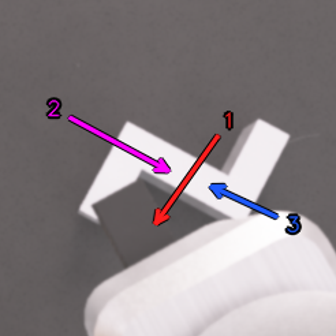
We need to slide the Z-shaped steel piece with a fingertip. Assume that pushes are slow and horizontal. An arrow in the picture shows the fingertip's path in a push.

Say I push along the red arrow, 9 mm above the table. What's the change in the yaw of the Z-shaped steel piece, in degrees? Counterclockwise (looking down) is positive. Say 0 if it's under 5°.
-33
